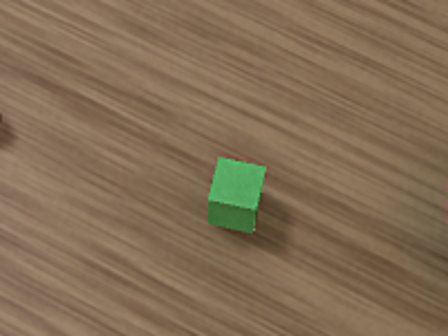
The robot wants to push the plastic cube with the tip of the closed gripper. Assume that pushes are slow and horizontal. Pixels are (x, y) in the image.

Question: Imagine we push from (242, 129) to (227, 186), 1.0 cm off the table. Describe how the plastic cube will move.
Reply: It slides, and turns counterclockwise by about 35° (seen from above).
